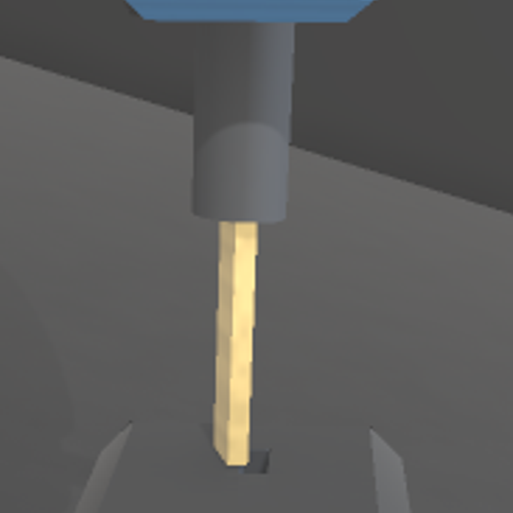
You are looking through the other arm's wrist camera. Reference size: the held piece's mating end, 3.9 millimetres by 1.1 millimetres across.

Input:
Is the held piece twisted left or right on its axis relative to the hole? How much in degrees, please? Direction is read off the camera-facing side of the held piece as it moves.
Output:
right, 15°
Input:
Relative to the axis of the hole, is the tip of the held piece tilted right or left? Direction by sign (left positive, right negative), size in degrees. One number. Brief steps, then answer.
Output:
Tip at x=230, y=455
20 mm back along its center line: x=243, y=85
If it were straight, that would be at x=232, y=85
The difference has a component of 10.4 px right
At about 19.37 px/mm, that's 10.4 / 19.37 = 0.5 mm
Its tail end leans asin(0.5 / 20) = 1° that way, so its tip points left
=> 1
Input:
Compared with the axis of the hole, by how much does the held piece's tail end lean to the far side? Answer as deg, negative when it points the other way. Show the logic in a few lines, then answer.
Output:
If it were straight, the held piece would be seen about 71° from end-on
It's seen about 73° from end-on
Its tail end leans 73 - 71 = 2° to the far side, so its tip points to the near side
=> 2
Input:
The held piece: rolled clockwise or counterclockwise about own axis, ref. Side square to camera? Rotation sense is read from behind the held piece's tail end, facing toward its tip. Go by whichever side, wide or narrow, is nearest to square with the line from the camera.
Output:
counterclockwise
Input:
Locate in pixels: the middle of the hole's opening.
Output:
x=254, y=460
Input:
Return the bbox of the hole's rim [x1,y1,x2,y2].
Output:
[239, 448, 268, 473]
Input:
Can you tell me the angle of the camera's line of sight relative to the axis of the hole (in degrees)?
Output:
71°
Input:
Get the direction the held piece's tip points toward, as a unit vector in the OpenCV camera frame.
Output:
[-0.04, 0.92, 0.39]
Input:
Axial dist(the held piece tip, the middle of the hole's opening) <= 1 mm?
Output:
yes
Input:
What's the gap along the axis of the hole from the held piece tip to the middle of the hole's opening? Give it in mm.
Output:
0.2 mm
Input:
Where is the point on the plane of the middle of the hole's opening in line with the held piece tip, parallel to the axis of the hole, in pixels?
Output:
x=230, y=459
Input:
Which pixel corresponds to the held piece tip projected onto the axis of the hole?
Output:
x=254, y=456
